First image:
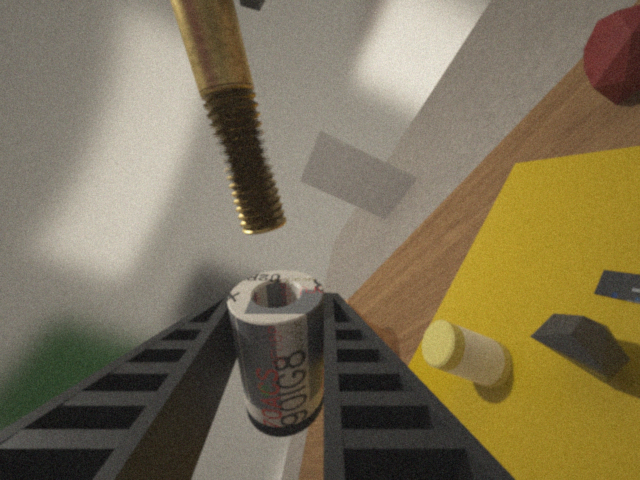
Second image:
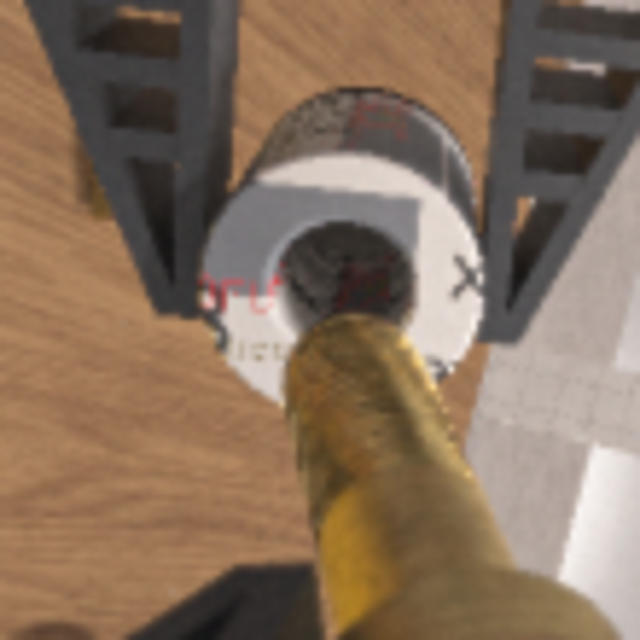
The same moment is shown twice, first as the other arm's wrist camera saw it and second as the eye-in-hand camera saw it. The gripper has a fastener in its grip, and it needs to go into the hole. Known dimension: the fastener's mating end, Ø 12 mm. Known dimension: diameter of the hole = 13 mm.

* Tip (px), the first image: (265, 226)
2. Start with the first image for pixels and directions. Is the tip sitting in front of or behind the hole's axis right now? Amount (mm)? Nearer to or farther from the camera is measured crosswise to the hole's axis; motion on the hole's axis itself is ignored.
Behind, 3 mm
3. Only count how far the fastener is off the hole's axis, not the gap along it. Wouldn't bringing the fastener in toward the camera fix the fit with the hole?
Yes
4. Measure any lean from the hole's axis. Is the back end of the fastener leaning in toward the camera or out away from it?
away
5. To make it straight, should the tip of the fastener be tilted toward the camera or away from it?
The tip should be tilted 4° away from the camera.
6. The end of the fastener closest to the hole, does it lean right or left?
It leans right.
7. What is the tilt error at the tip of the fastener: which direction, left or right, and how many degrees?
Right, 10°
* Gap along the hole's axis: 19 mm
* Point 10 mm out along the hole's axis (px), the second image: (335, 319)
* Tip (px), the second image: (352, 376)
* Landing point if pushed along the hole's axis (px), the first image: (270, 287)
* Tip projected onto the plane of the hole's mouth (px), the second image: (363, 314)
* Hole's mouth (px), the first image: (276, 292)
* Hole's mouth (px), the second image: (342, 289)
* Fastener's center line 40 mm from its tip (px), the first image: (214, 42)
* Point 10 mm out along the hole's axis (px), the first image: (274, 260)
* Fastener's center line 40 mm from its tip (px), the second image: (430, 607)
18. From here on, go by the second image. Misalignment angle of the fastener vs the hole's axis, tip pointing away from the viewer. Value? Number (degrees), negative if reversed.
0
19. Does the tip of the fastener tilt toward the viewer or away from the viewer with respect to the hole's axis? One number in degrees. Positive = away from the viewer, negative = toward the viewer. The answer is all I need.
0
